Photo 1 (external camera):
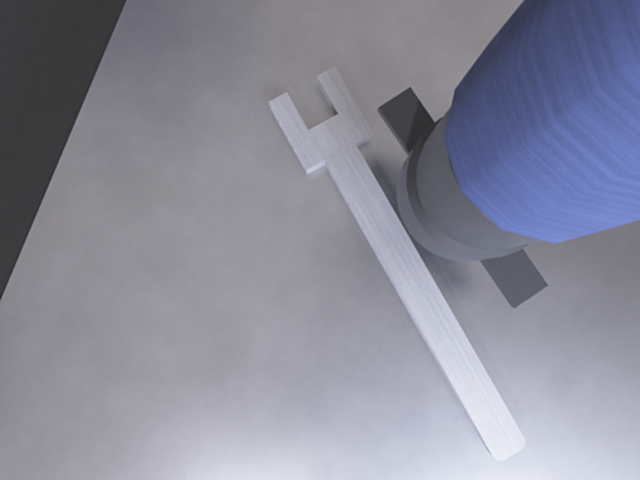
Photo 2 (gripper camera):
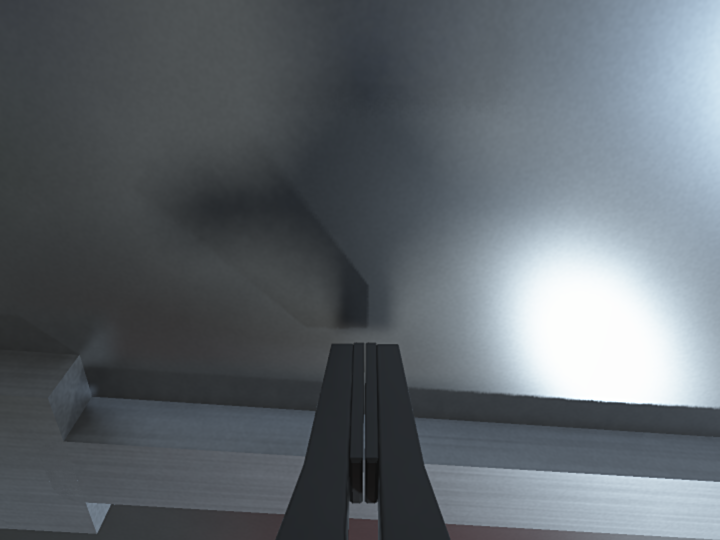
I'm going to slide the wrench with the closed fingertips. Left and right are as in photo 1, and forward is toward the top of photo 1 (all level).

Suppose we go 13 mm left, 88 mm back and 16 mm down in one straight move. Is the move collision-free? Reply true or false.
false
